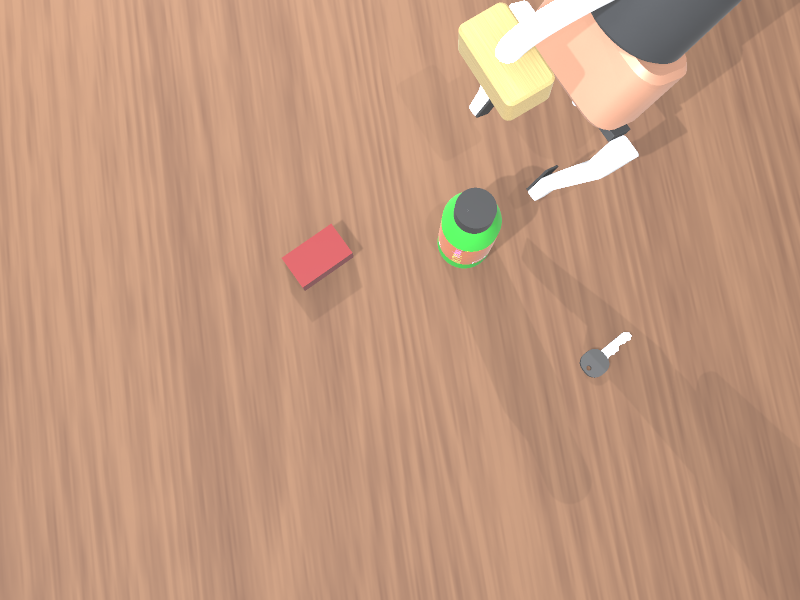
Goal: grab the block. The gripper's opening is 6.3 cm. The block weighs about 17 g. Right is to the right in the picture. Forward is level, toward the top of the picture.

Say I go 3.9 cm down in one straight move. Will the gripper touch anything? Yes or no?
No
